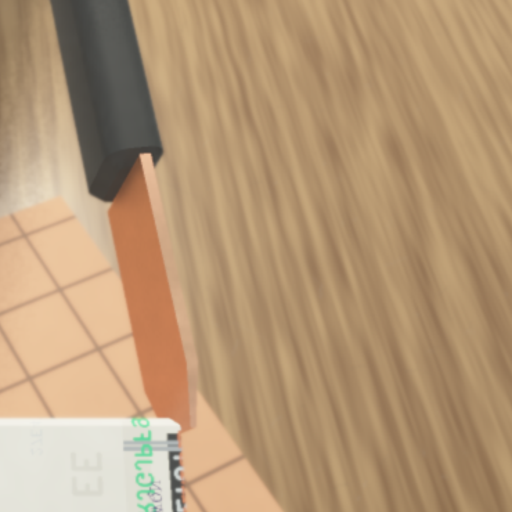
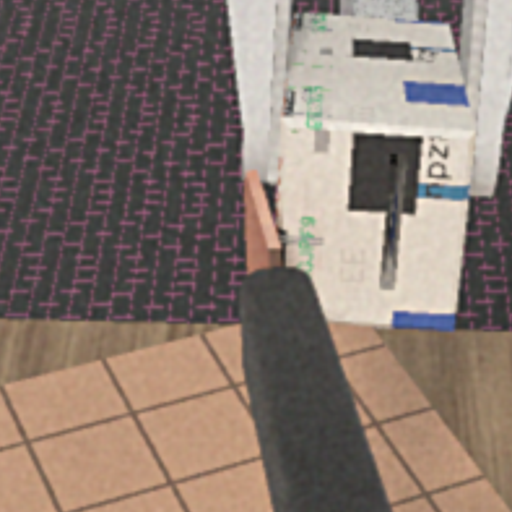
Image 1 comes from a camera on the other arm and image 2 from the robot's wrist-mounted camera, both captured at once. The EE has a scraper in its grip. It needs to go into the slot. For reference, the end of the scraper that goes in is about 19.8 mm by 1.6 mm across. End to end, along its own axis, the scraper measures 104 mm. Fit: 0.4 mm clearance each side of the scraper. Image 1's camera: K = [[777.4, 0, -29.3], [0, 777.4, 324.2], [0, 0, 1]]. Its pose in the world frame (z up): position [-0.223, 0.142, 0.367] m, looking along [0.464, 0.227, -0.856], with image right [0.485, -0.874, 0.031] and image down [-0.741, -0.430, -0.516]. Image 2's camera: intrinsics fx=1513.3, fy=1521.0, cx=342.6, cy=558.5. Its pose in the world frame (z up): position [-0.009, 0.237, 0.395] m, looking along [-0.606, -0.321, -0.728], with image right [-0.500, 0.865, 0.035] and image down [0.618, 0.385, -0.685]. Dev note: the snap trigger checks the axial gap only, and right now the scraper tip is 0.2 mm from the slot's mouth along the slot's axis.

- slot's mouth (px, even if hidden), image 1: (31, 433)
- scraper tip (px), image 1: (180, 432)
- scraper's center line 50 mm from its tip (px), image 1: (113, 122)
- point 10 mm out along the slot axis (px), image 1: (29, 364)
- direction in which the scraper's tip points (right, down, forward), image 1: [0.14, 0.95, -0.26]
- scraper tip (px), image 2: (248, 220)
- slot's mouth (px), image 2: (392, 223)
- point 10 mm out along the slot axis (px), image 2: (394, 247)
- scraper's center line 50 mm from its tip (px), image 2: (286, 359)
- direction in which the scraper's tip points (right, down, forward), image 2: [-0.14, -0.52, 0.84]
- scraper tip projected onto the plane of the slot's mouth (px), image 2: (248, 219)
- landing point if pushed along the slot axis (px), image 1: (181, 434)
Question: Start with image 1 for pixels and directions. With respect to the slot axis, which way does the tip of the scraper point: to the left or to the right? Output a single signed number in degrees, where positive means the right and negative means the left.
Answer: 8
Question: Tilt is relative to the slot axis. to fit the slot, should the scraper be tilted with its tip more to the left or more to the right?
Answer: left
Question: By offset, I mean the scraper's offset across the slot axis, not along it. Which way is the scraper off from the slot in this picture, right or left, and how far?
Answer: Right, 20.9 mm
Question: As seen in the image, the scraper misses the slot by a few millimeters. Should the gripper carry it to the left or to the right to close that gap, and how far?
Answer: To the left, 20.9 mm
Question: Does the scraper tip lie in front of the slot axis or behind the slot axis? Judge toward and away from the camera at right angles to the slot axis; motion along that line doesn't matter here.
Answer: behind
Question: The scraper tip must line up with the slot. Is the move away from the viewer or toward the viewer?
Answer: toward
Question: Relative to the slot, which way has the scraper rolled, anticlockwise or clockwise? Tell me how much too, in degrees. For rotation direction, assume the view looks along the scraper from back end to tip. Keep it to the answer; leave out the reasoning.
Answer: anticlockwise, 4 degrees
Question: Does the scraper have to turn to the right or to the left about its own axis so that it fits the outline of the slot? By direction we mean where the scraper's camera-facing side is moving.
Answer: left
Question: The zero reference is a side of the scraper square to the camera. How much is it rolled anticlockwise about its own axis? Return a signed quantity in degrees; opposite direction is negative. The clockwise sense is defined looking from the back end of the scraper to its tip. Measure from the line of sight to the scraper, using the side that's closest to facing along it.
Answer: 20
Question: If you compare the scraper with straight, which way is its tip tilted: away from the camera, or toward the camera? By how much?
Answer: Away from the camera, 2 degrees
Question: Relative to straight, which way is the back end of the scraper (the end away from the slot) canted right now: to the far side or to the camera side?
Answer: Camera side
